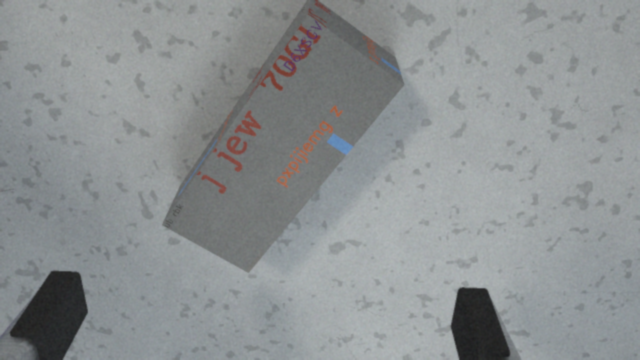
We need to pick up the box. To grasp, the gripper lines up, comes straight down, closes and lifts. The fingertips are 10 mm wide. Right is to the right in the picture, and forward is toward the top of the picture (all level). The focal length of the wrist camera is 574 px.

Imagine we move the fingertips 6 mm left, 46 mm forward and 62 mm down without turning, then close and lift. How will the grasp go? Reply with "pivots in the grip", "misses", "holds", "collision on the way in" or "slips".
slips

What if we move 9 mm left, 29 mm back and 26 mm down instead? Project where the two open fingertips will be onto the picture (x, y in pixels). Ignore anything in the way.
(106, 309) and (396, 320)

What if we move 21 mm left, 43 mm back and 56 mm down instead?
(108, 282) and (352, 292)

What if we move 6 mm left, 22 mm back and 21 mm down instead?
(106, 303) and (410, 316)

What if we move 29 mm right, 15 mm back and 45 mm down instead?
(238, 237) and (512, 248)

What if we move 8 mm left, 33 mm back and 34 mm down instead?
(119, 302) and (395, 313)

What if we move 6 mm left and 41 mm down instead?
(117, 201) and (408, 213)
